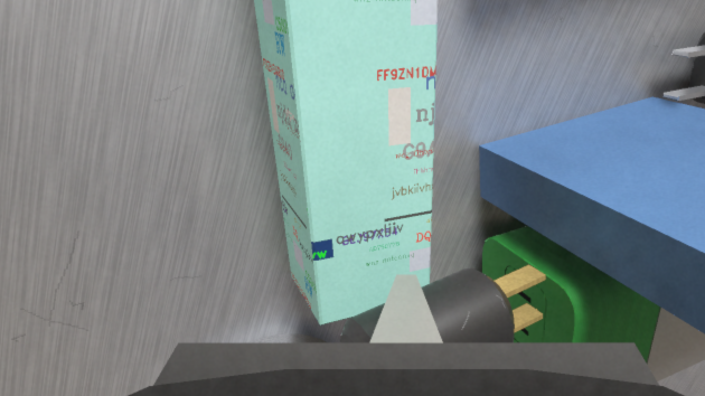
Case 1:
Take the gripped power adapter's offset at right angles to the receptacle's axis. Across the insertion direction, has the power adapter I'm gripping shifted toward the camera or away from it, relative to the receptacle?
It has shifted toward the camera.

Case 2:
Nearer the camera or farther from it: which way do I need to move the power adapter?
Farther from it.

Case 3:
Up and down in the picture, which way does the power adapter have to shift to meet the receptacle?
Down

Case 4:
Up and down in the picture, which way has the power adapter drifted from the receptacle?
Up

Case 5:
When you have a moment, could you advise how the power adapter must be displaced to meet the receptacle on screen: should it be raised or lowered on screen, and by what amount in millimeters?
Lowered, 4 mm

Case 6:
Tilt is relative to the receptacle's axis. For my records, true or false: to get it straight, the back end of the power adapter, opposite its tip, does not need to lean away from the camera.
False

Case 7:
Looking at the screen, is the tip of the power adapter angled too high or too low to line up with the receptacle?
Too high

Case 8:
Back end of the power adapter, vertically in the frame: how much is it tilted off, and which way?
5.2°, down

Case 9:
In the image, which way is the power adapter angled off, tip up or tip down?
Tip up
